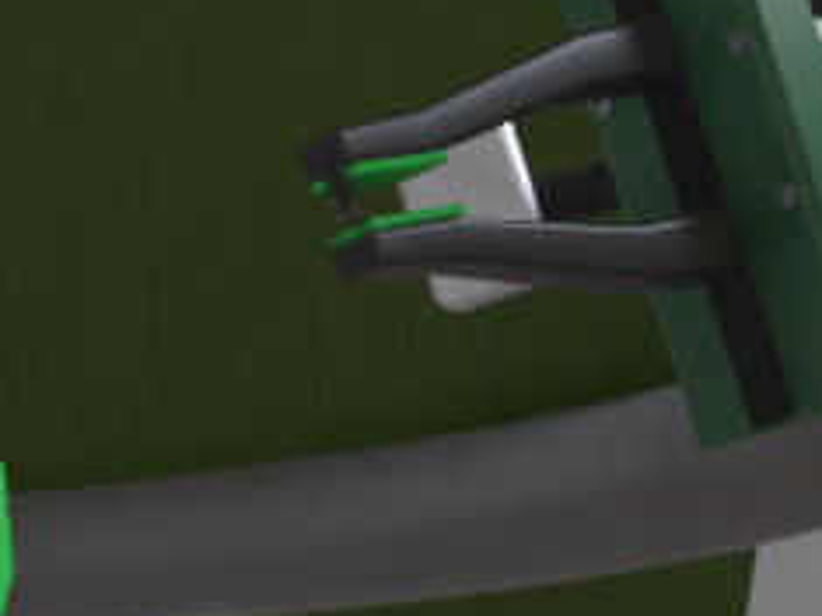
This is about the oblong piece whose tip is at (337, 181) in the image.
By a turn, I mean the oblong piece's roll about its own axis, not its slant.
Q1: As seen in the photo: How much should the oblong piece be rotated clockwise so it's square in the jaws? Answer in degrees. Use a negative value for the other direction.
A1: +11

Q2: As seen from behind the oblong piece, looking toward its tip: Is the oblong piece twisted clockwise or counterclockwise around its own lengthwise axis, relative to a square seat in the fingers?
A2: Clockwise
